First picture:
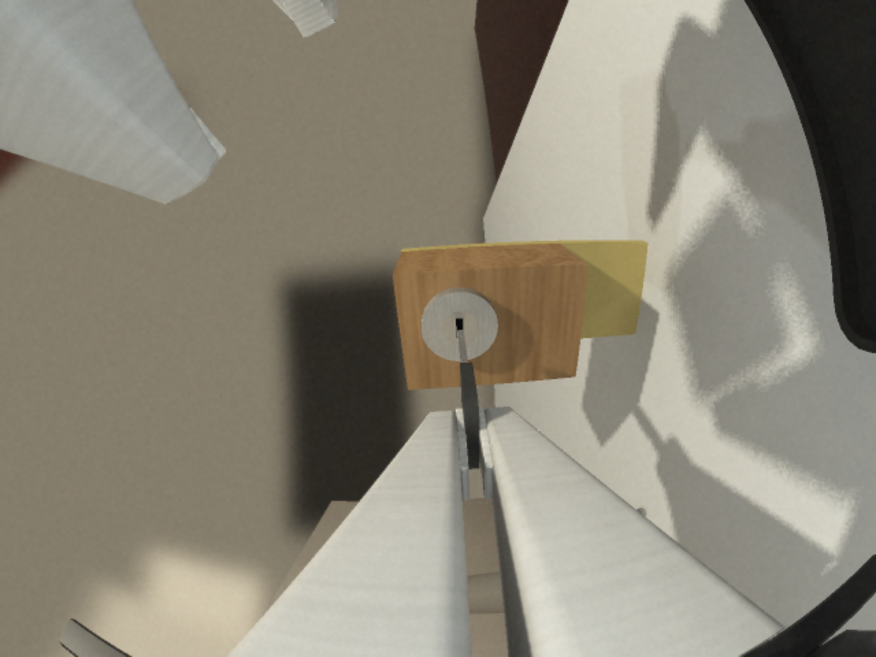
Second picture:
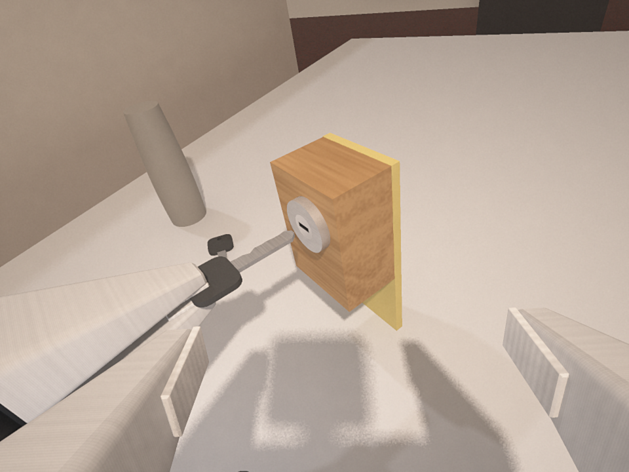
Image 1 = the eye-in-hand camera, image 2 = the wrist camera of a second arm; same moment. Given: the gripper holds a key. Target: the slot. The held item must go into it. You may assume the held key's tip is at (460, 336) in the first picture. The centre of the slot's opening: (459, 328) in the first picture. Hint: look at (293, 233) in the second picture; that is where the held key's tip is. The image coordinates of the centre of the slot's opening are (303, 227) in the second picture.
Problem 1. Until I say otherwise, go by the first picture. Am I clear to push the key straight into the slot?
Yes. It's lined up and straight, so slide it straight in.
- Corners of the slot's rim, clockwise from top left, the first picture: (455, 318), (462, 317), (463, 337), (456, 338)
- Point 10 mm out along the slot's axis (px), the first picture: (461, 340)
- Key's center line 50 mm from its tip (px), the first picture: (471, 431)
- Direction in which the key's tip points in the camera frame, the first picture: [0.00, -0.44, 0.90]
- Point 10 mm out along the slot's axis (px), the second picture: (287, 236)
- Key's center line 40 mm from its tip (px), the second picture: (219, 276)
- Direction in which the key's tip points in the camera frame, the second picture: [0.79, -0.47, 0.40]
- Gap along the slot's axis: 6.4 mm
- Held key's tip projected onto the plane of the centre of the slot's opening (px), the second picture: (303, 226)
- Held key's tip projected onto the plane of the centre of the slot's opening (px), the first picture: (459, 328)
